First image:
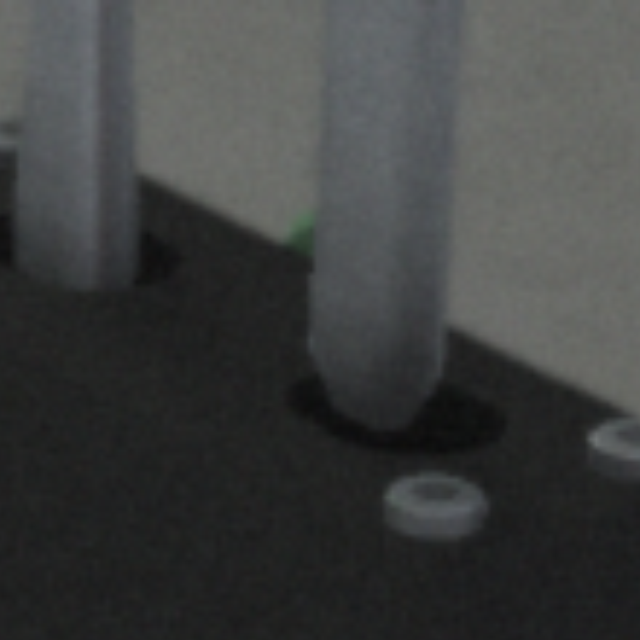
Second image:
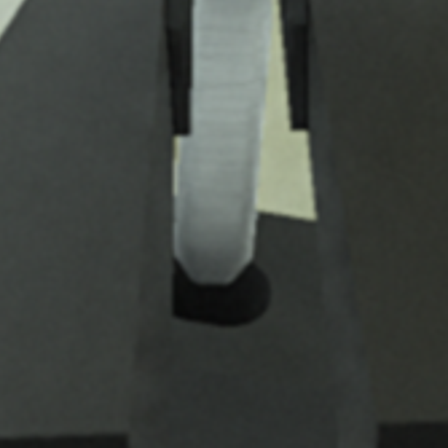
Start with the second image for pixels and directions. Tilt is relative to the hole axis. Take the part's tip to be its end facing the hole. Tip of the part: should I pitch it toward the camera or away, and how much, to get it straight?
Away, 3.8°
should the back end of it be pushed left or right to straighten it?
right
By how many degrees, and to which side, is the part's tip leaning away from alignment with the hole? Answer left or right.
4.5 degrees, right
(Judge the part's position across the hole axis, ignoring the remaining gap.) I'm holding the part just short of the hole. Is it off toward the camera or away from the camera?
It's off away from the camera.
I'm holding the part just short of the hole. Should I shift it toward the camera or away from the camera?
I should shift it toward the camera.
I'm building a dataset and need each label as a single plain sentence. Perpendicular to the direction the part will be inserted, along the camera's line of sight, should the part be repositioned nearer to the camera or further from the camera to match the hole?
It should be repositioned nearer to the camera.
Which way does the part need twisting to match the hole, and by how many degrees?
Clockwise, 6.8°
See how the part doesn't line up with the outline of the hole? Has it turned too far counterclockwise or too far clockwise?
counterclockwise
